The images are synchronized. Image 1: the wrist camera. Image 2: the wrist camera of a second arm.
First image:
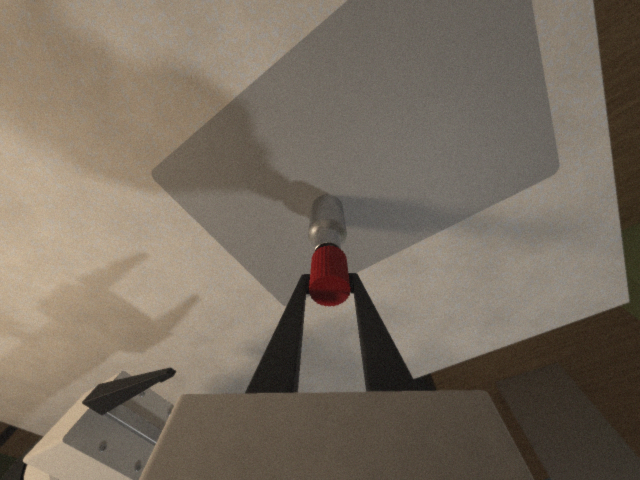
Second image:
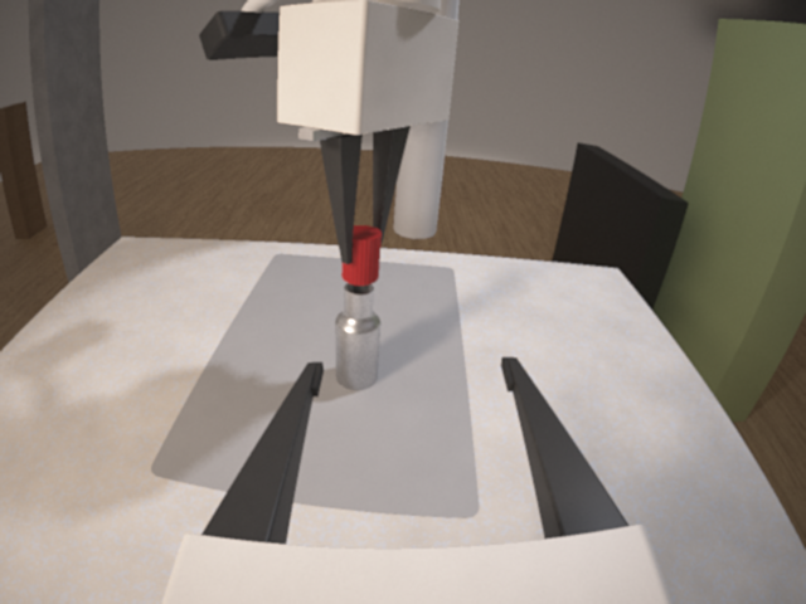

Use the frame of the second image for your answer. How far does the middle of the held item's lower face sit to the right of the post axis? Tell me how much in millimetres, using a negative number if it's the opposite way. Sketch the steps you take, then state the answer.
Leading end at (360, 276), post at (358, 287)
Gap along the axis ≈ 8.0 mm
Pushed straight on, it lands at (359, 286)
Its miss has a component of 0.9 px to the right
Scale that way ≈ 1.48 px/mm
Offset = 0.9 / 1.48 = 0.6 mm
Answer: +0.6

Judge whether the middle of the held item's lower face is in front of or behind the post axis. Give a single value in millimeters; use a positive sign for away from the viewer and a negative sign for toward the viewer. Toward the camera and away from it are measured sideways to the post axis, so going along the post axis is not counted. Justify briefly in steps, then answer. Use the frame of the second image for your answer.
The second image: leading end at (360, 276), post at (358, 287)
The first image: leading end at (329, 260), post at (327, 254)
Let g be the gap along the axis, d the offset away from the second image's camera, and s the offset to the right in the second image
s ≈ 0.6 mm
In the second image it looks 7.3 mm out along the axis: 0.87 g + 0.5 d = 7.3
In the first image it looks 4.5 mm out along the axis: 0.56 g - 0.52 d + 0.65 s = 4.5
Solving: g = 8.0 mm, d = 0.7 mm
Answer: +0.7
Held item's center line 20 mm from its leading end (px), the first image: (329, 278)
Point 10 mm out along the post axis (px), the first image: (327, 262)
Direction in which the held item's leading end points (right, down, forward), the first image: [0.00, -0.52, 0.86]
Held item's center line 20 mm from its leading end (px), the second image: (361, 249)
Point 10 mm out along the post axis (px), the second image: (359, 274)
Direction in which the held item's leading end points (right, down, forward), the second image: [-0.08, 0.85, 0.52]
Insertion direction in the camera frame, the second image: [-0.08, 0.85, 0.52]
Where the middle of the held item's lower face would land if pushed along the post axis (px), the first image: (328, 254)
